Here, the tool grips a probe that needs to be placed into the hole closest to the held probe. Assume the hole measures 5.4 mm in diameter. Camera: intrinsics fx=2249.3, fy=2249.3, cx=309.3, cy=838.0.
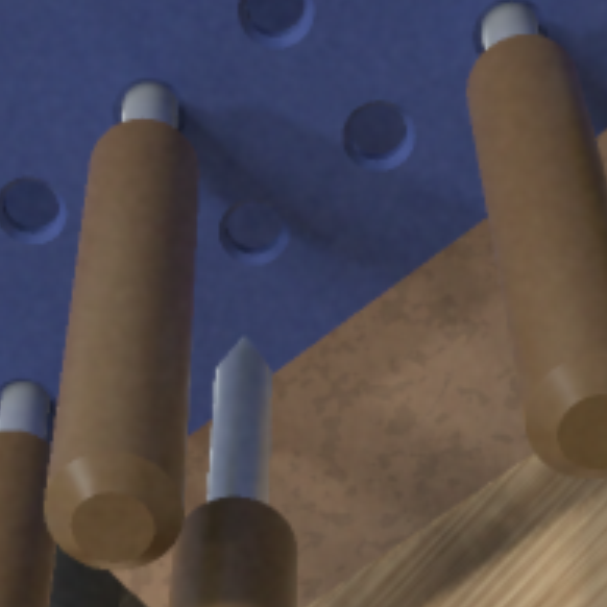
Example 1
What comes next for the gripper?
Swing the probe's rear end 2 degrees farther from the camera, pivoting on its tip. Move the probe 0.8 mm right and 2.6 mm closer to the camera. Then slide it straight in.

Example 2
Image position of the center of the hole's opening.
(254, 232)

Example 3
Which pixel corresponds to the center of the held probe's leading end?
(245, 340)

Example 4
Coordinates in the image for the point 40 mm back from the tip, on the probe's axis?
(234, 569)

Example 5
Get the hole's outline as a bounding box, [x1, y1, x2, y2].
[226, 205, 282, 257]

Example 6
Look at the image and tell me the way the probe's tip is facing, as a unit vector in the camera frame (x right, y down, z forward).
[0.00, -0.62, 0.78]

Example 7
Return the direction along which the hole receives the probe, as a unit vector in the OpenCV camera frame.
[-0.02, -0.65, 0.76]

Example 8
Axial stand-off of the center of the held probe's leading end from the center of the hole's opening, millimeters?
16.8 mm
